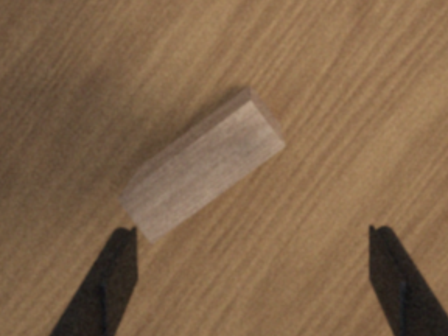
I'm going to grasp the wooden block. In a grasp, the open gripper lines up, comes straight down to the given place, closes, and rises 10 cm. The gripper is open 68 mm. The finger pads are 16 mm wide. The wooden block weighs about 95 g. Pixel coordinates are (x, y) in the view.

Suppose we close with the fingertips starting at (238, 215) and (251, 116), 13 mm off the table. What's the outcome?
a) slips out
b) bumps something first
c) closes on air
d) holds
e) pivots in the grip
b
